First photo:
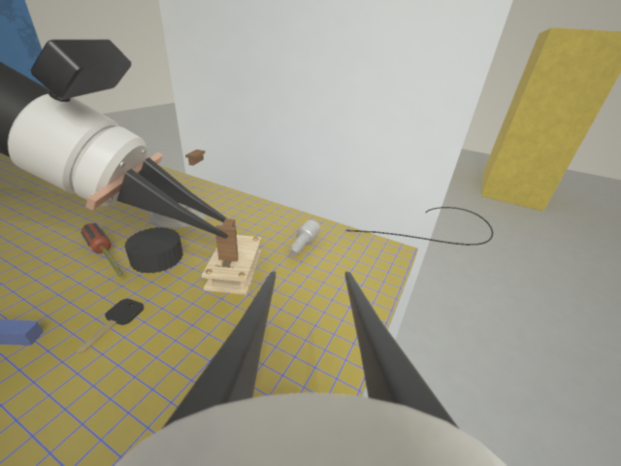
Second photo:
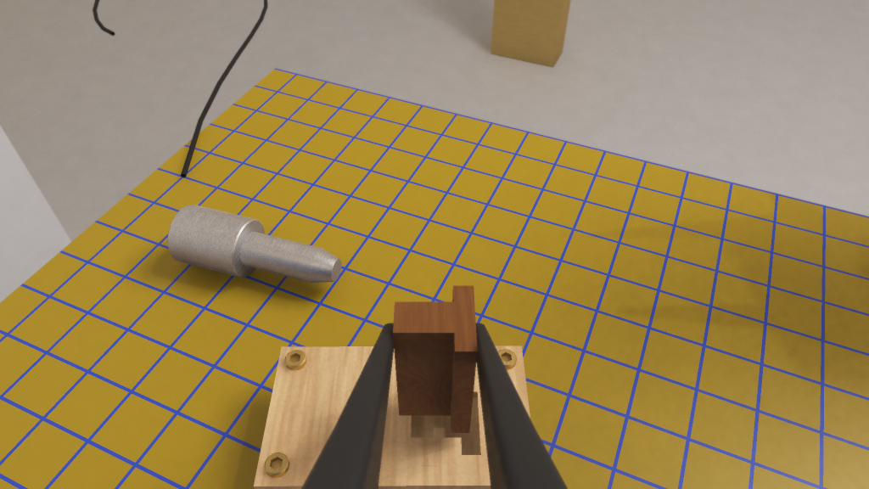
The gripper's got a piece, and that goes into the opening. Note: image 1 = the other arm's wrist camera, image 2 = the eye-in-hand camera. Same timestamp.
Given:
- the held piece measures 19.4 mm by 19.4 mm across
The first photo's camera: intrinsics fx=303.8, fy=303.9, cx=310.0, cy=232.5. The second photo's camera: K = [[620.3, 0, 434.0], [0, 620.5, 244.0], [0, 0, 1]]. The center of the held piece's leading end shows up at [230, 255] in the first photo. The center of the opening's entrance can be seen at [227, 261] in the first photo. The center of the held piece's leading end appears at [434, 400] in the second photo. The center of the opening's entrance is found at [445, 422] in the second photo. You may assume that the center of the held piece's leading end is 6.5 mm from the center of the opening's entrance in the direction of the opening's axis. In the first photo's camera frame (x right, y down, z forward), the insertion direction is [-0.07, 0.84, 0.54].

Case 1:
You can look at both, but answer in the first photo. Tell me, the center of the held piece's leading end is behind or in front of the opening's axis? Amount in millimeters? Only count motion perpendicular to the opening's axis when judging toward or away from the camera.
behind, 2 mm

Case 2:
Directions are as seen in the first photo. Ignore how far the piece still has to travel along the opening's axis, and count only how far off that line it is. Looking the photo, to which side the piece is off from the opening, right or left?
Right
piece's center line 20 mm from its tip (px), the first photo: [229, 239]
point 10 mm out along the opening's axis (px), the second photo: [445, 404]
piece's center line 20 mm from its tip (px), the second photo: [434, 361]
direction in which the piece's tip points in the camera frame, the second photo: [0.00, 0.69, 0.72]
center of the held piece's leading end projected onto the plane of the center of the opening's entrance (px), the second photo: [434, 412]
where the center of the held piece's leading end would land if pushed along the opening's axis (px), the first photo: [230, 260]
